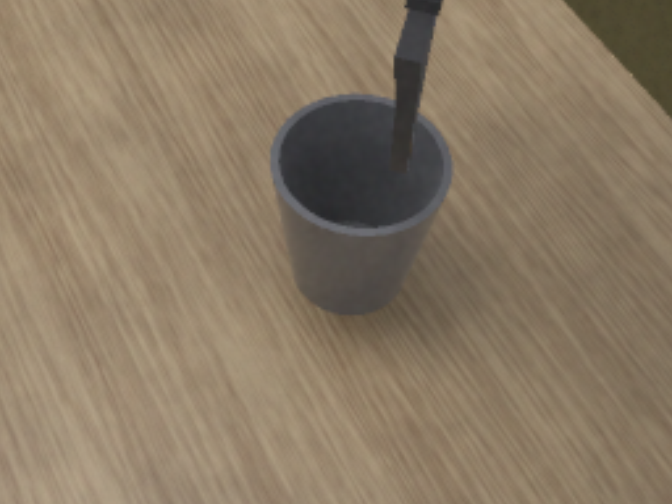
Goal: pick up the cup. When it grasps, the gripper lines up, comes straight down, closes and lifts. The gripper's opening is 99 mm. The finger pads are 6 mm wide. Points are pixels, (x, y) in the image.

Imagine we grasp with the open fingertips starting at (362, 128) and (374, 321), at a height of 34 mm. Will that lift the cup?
Yes.
